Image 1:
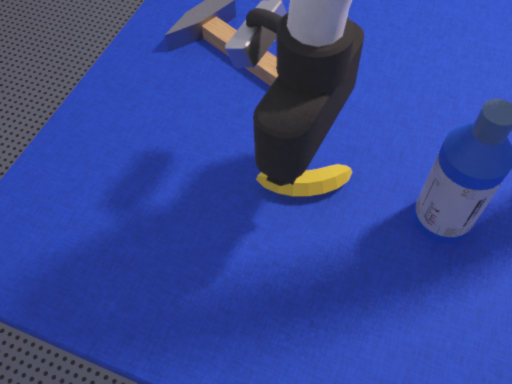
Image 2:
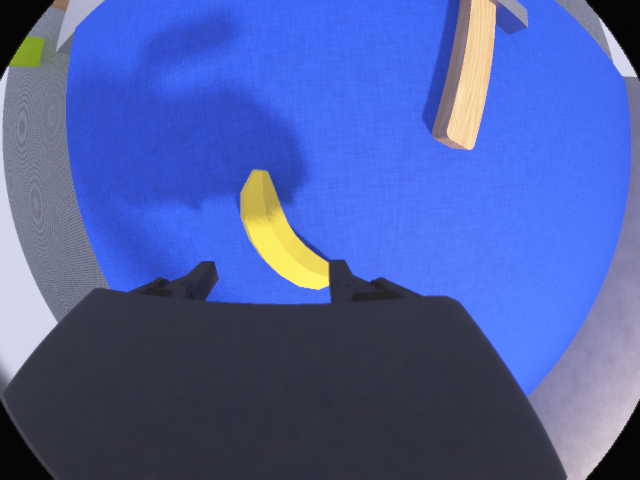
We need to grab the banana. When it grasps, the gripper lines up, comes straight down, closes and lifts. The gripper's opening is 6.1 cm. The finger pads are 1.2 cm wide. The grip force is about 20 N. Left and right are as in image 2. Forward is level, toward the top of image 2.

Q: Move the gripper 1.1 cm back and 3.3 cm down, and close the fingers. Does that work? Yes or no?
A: No

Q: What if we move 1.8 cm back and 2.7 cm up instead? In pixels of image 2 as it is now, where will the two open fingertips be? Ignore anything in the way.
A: (207, 328) and (330, 332)

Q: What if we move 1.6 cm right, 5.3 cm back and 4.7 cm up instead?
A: (243, 401) and (361, 402)
